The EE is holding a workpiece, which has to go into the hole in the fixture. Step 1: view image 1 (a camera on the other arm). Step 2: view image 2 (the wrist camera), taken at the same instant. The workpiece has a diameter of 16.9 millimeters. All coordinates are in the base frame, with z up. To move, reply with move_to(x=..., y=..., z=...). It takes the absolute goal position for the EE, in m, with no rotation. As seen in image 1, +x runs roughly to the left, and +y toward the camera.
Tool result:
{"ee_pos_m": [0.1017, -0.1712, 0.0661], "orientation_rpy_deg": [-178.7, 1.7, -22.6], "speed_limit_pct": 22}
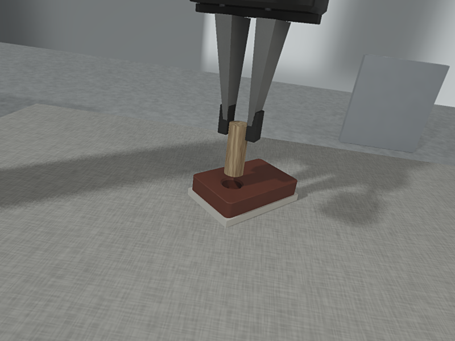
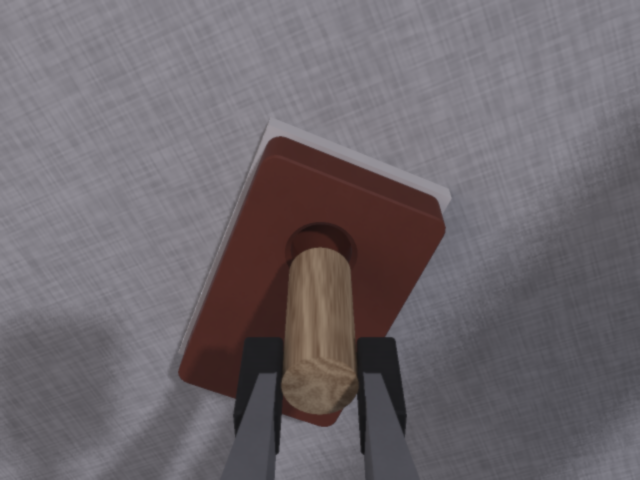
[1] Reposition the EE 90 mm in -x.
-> move_to(x=0.0117, y=-0.1712, z=0.0661)
